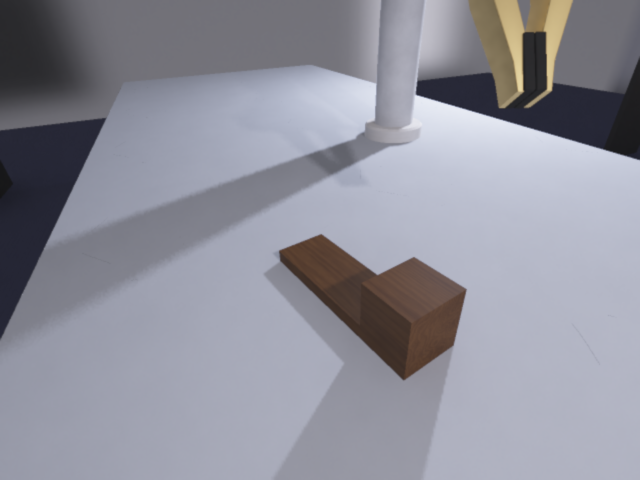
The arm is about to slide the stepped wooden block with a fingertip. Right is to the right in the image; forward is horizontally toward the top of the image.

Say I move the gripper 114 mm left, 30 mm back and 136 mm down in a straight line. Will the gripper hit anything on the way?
Yes.
